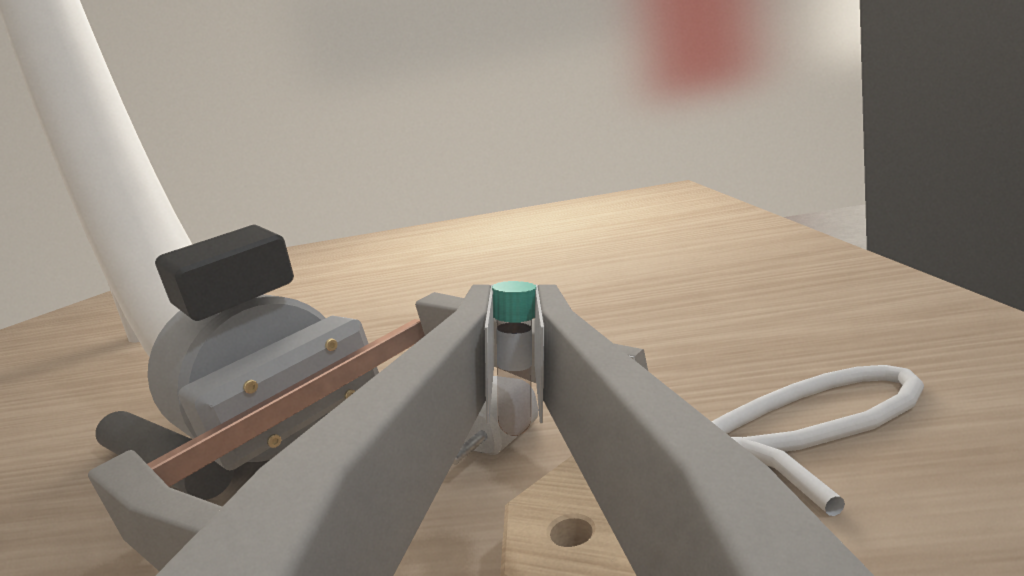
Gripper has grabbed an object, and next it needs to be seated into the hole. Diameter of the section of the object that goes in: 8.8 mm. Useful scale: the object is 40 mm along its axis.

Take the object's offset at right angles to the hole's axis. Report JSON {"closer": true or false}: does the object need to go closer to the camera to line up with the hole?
{"closer": true}
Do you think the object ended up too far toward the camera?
No
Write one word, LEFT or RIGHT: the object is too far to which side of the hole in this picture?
LEFT
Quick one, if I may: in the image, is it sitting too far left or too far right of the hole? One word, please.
left
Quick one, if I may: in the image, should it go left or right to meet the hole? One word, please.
right
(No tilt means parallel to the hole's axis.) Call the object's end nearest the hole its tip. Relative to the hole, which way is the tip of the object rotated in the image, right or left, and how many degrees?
Left, 10 degrees
